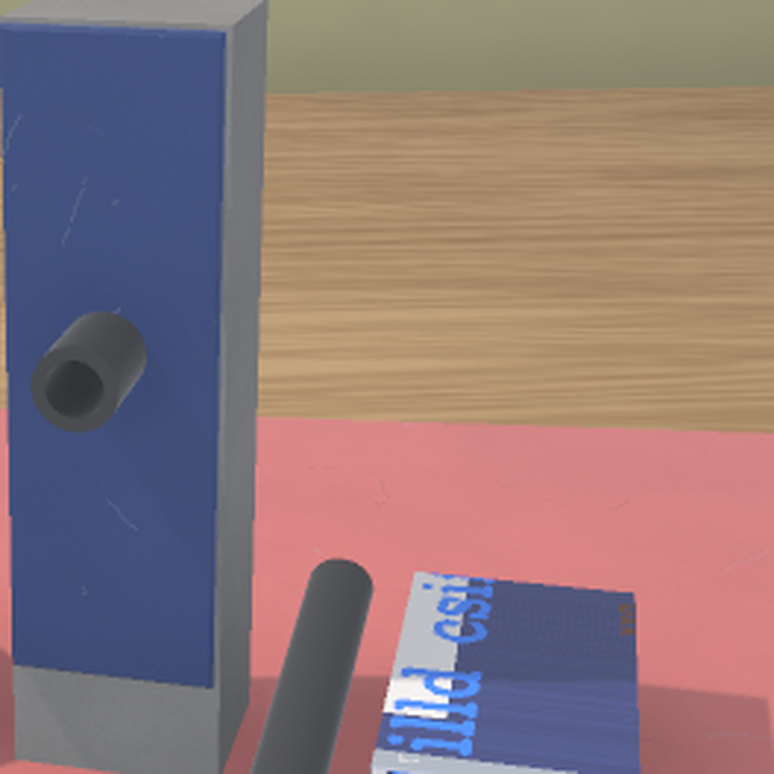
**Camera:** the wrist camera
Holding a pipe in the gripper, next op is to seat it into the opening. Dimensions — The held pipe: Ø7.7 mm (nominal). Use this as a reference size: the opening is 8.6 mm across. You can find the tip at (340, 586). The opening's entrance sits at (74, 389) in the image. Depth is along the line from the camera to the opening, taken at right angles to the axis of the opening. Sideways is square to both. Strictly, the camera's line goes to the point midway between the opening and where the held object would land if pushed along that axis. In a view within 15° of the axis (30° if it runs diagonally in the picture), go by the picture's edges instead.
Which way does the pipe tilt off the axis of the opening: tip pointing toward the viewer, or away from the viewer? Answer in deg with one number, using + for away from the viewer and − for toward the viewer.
-6.8
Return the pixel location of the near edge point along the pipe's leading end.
(355, 563)
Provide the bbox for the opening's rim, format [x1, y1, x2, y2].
[45, 360, 104, 418]
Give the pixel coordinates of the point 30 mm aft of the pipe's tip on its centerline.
(299, 737)
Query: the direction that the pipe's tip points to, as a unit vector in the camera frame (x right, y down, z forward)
[0.25, -0.45, 0.86]
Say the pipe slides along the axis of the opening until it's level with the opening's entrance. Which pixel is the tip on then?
(377, 475)
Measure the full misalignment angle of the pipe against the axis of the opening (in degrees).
7.4°
